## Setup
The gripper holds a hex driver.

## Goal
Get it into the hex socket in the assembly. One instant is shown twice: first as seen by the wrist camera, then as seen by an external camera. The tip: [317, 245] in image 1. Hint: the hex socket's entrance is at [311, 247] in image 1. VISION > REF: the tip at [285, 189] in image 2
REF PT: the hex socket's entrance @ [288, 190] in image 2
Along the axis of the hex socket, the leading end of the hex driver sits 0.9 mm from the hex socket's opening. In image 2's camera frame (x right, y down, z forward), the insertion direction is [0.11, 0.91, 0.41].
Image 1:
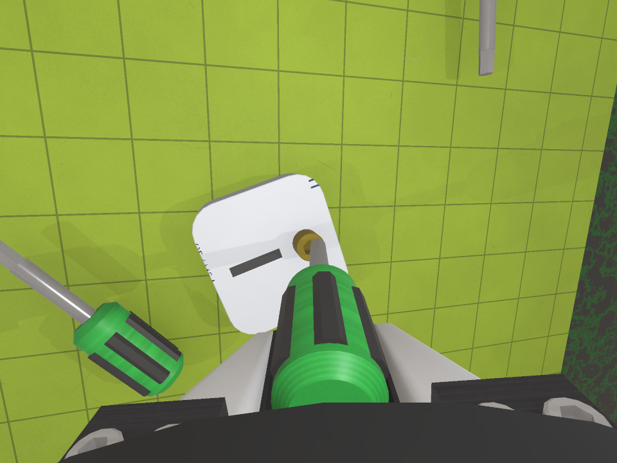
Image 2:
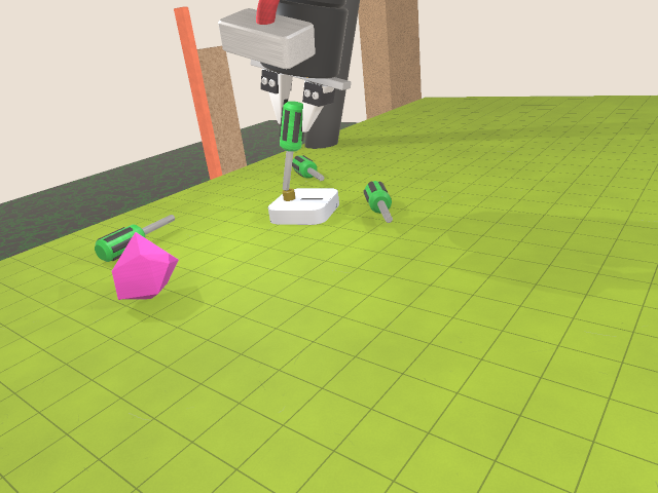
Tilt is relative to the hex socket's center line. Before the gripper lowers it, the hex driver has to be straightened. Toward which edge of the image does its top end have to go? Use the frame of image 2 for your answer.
Left
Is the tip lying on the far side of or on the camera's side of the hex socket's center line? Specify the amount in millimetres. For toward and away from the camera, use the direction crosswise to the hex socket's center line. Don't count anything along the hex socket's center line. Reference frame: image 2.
0.9 mm to the far side
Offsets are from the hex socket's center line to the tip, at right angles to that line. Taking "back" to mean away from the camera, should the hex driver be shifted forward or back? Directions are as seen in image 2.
forward
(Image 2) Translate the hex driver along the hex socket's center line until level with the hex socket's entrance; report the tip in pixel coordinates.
[285, 190]
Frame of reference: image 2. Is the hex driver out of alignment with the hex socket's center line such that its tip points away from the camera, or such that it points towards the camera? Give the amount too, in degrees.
7 degrees away
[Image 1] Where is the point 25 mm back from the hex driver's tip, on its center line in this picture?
[319, 270]
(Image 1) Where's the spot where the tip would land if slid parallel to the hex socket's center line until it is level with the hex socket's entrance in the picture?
[316, 244]
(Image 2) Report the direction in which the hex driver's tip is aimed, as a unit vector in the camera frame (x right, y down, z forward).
[-0.14, 0.87, 0.48]
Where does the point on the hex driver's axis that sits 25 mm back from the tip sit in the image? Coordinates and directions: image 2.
[288, 164]
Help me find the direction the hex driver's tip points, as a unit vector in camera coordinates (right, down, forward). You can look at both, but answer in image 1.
[0.00, -0.29, 0.96]
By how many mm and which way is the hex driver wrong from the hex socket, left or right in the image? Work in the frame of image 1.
2.4 mm right
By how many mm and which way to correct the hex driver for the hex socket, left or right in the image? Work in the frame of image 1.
2.4 mm left
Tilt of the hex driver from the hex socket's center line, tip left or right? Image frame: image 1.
right
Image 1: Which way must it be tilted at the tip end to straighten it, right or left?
left
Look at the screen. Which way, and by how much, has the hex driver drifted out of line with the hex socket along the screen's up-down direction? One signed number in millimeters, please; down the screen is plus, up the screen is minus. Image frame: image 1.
-1.0 mm
